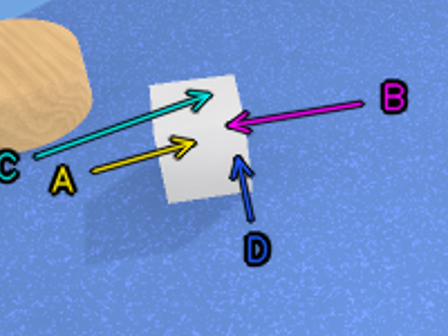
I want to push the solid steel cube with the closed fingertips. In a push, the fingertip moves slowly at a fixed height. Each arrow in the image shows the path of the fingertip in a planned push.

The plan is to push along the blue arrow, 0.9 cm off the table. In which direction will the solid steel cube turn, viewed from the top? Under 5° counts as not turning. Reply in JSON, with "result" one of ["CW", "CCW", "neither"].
{"result": "CCW"}
